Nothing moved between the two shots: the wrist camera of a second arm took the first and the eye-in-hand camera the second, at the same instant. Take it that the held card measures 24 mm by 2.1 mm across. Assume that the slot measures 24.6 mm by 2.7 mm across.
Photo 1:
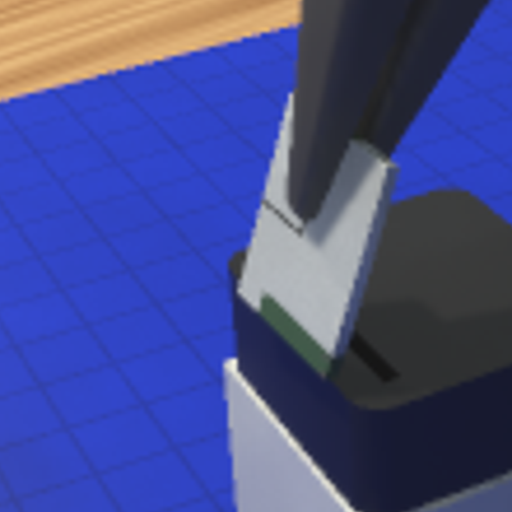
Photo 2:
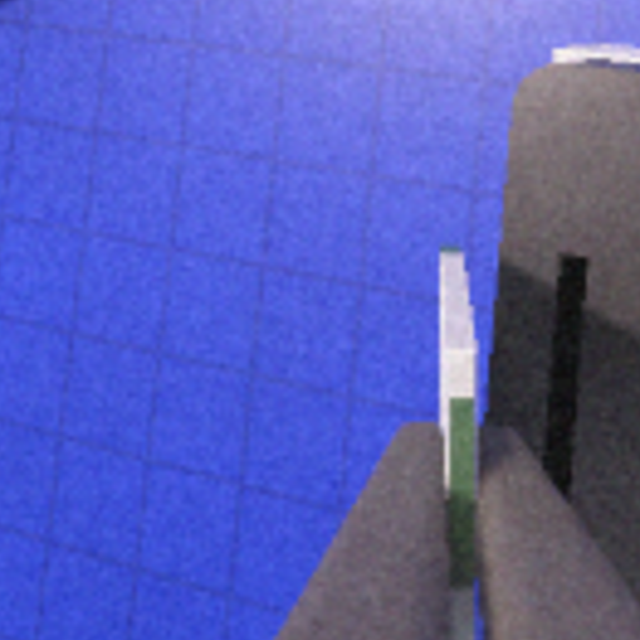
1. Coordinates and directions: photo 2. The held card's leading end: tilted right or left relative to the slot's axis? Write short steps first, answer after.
Leading end at [450, 373]
30 mm back along its center line: [460, 514]
If it were straight, that would be at [329, 477]
The difference has a component of 124.8 px right
At about 13.37 px/mm, that's 124.8 / 13.37 = 9.3 mm
Its tail end leans asin(9.3 / 30) = 18° that way, so its leading end points left
Answer: Left
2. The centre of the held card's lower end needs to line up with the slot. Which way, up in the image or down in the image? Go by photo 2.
Down
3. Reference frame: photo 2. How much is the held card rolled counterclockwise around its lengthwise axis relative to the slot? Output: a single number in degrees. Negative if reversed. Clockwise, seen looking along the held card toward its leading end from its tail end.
5
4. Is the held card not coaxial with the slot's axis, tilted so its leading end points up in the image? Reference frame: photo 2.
Yes
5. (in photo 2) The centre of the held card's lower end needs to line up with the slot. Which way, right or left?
Right
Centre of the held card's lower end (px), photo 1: [285, 335]
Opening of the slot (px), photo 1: [350, 337]
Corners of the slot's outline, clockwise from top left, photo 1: [303, 299], [319, 294], [400, 377], [383, 383]
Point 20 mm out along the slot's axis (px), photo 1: [345, 216]
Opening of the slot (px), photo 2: [563, 389]
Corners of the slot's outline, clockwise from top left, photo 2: [559, 252], [588, 257], [567, 529], [538, 521]
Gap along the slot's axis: 3.6 mm
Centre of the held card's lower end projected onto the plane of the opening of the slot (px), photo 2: [461, 363]
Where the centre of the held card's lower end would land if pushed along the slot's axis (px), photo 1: [286, 356]
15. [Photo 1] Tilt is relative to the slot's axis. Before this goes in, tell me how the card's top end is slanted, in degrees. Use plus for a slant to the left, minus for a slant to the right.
-17°
